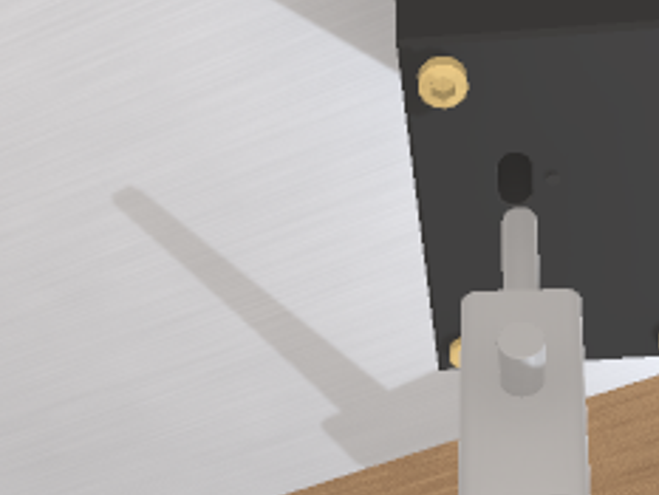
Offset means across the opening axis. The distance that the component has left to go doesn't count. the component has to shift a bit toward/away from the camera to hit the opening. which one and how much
away, 3.7 mm
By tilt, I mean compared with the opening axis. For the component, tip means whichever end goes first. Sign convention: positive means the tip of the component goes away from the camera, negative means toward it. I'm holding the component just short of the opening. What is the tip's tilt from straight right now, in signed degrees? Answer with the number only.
1.8
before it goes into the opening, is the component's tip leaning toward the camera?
no
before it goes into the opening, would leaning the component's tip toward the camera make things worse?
no
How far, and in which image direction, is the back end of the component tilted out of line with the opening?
2.2° to the left
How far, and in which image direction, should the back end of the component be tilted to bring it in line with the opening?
2.2° to the right
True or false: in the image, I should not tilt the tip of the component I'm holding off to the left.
False
